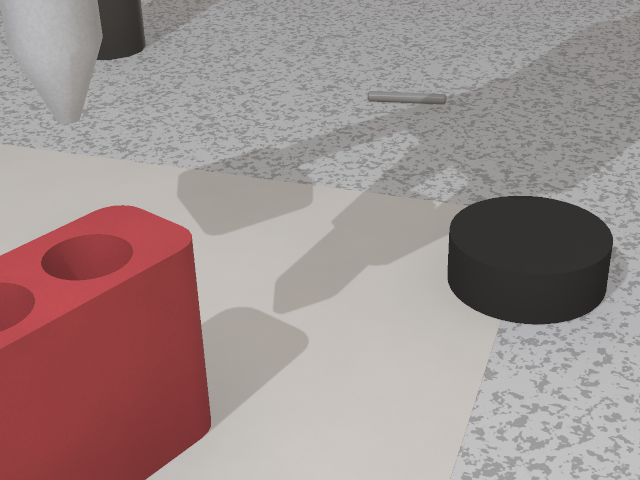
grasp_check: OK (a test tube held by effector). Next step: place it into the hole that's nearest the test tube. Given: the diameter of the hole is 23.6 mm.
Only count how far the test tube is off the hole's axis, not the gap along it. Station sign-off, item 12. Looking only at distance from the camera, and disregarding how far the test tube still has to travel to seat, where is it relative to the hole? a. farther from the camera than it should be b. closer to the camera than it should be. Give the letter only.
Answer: a
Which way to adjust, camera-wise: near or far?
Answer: Near.
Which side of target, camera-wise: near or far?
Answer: Far.
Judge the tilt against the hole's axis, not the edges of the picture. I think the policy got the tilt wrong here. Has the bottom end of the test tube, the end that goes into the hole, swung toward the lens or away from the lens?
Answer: toward
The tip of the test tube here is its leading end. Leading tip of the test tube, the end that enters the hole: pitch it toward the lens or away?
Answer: Away
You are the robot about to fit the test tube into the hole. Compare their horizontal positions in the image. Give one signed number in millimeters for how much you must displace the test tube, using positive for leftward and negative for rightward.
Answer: +1.0 mm
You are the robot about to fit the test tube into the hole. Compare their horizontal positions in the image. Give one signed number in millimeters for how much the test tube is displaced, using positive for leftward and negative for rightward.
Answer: -1.0 mm
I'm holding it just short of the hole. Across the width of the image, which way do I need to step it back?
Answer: To the left.
